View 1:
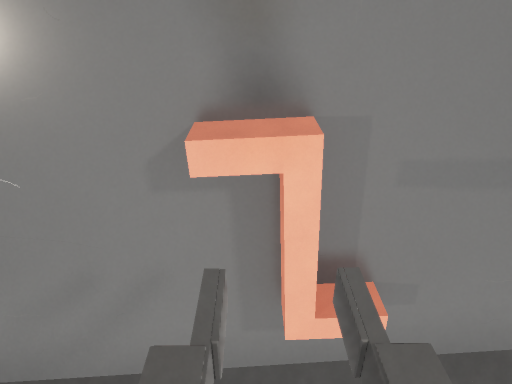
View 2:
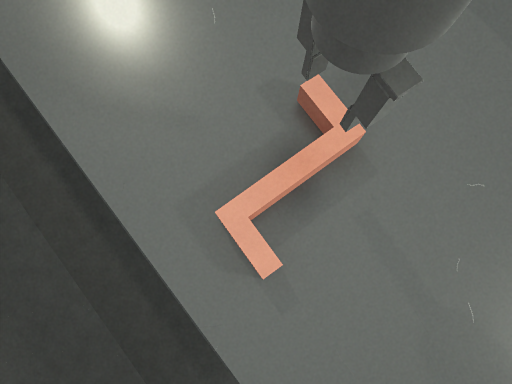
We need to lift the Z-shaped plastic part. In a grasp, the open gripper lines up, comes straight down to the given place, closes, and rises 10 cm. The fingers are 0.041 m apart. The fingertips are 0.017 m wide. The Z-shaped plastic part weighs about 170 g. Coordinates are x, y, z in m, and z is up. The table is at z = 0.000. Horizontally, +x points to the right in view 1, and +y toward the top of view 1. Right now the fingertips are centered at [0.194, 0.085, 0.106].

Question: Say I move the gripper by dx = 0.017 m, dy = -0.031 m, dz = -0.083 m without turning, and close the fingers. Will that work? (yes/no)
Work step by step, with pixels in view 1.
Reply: Open fingertips: [264, 229] and [328, 229]
Their height above the table: 0.022 m
Way in: clear.
The fingers overlap it by 0.012 m from their tips.
Width at the pads: 0.021 m
Once gripped, the pads press on it head-on.
Weight: about 170 g
Center of mass: [298, 238], 0.011 m horizontally from the middle of where it's gripped
The pads can hold that.
Answer: yes

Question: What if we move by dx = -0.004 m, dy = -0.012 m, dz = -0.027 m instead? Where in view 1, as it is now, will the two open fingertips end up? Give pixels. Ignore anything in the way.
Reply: [224, 263] and [312, 262]

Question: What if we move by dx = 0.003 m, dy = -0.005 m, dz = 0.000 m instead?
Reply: [236, 296] and [341, 295]

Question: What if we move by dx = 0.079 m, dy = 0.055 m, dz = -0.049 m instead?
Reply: [410, 108] and [504, 108]

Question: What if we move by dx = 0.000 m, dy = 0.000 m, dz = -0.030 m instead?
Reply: [231, 239] and [320, 238]

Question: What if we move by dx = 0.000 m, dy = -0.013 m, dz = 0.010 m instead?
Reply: [226, 331] and [336, 330]

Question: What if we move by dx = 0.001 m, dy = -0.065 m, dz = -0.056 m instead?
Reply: [239, 300] and [305, 300]

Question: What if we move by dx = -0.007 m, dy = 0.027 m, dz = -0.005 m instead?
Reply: [204, 218] and [319, 217]
